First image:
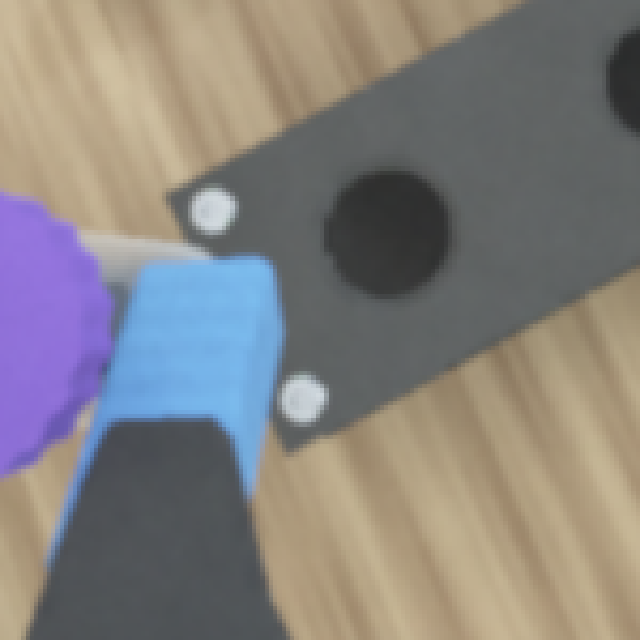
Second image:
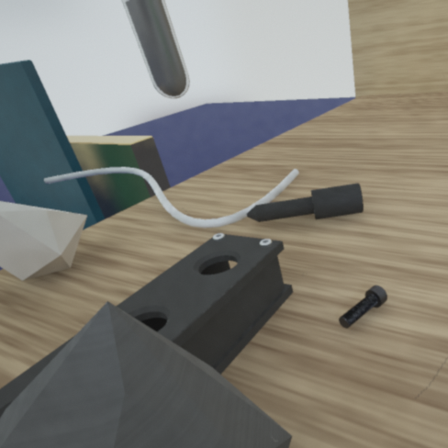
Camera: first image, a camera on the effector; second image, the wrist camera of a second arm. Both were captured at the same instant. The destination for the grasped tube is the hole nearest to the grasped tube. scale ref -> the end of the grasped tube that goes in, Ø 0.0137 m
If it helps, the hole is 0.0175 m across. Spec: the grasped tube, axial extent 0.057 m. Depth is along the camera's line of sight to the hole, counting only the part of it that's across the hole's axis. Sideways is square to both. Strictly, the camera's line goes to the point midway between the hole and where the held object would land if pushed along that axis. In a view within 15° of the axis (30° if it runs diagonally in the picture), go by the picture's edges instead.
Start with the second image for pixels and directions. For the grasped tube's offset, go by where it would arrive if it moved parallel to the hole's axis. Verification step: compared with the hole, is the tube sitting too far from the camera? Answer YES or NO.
YES
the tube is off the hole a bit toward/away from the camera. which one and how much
away, 12 mm
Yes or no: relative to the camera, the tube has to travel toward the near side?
Yes
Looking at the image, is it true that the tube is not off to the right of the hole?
No
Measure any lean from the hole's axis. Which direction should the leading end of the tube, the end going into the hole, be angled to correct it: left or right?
left
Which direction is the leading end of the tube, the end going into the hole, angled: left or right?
right
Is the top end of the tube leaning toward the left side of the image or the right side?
Left side
